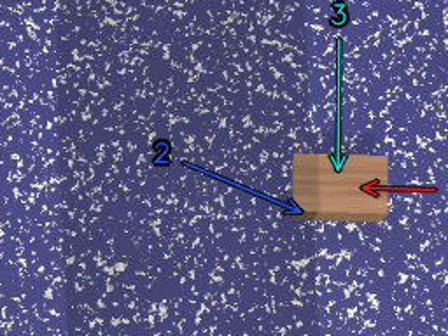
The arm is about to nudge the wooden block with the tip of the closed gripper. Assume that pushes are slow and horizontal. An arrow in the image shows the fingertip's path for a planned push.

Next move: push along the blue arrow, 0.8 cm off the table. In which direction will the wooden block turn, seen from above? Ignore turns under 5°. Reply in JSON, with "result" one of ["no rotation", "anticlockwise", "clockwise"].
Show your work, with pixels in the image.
The push goes from (183, 162) to (300, 211).
In the image, it goes mostly right.
The center of mass is at (338, 188).
The push's line passes below the center of mass.
Pushing right, below the center of mass, turns it counterclockwise.
Answer: {"result": "anticlockwise"}
